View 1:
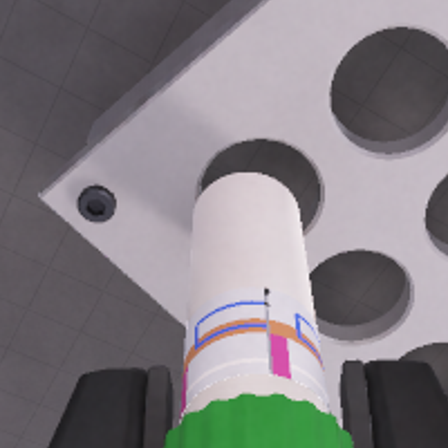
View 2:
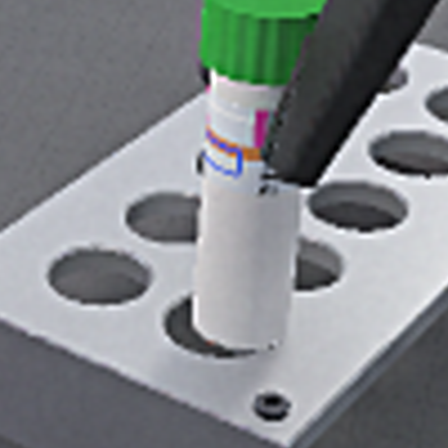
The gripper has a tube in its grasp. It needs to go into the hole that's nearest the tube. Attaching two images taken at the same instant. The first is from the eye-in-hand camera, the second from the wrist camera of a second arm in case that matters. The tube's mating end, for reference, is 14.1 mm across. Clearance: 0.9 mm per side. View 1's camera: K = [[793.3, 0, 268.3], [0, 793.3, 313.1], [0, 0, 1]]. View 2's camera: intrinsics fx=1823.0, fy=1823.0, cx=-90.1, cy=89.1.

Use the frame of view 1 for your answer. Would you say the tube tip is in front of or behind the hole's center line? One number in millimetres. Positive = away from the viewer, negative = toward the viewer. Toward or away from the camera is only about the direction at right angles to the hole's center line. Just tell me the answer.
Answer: 2.6

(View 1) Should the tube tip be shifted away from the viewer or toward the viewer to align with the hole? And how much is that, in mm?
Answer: toward, 2.6 mm

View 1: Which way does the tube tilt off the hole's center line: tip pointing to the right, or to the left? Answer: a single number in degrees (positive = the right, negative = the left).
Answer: -1
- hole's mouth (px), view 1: (260, 197)
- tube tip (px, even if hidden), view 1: (246, 216)
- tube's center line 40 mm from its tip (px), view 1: (255, 434)
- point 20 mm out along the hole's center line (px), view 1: (264, 281)
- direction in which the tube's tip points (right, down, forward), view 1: [-0.04, -0.60, 0.80]
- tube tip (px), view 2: (240, 326)
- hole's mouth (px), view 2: (218, 323)
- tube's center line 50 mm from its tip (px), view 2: (267, 17)
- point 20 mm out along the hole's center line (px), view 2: (225, 208)
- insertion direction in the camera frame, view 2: [0.03, 0.89, 0.46]
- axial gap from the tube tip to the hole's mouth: 0.3 mm
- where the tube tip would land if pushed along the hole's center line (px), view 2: (239, 328)
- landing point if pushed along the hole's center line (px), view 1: (246, 215)

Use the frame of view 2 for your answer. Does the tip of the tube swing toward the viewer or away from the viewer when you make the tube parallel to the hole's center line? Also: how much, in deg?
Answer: away, 1 degree
